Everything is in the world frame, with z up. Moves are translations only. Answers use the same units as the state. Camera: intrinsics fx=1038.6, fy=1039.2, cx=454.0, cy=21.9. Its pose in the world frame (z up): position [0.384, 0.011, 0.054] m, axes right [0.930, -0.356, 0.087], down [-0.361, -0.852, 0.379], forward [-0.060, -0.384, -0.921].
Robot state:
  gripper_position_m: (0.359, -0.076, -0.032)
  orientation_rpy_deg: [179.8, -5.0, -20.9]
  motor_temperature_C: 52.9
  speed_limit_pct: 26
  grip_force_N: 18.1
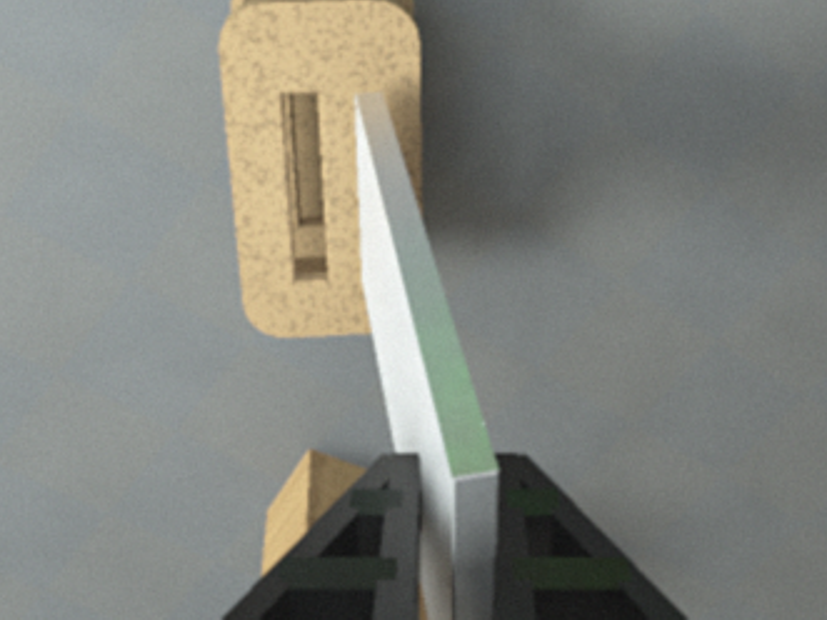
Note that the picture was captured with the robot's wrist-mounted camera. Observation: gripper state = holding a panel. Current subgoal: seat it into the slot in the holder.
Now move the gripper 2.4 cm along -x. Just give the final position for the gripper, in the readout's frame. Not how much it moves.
(0.335, -0.076, -0.032)
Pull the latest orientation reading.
[179.8, -5.0, -20.9]
